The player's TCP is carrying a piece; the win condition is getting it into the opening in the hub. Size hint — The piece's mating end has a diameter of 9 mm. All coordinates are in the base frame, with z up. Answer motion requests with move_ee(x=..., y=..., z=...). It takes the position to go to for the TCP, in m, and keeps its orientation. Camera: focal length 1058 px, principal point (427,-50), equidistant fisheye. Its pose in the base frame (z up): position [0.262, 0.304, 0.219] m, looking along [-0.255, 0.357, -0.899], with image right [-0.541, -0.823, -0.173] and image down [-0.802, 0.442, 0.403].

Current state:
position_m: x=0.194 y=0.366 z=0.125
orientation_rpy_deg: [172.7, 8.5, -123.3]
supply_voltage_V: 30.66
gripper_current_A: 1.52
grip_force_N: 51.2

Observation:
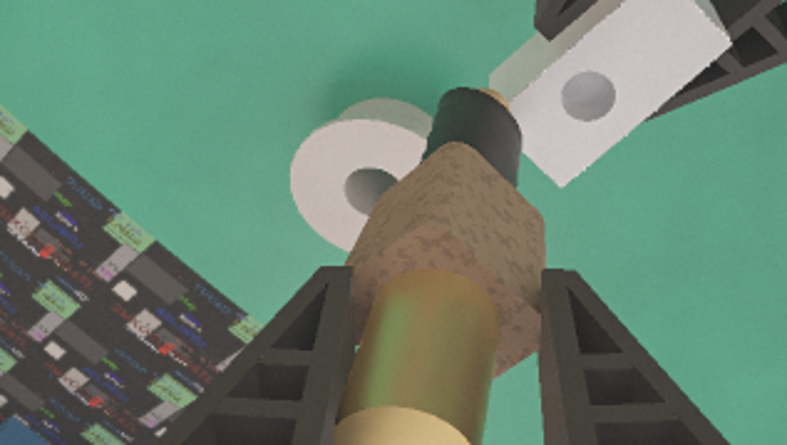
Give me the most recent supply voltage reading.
30.66 V
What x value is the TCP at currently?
0.194 m
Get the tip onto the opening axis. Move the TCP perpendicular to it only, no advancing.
move_ee(x=0.187, y=0.350, z=0.123)
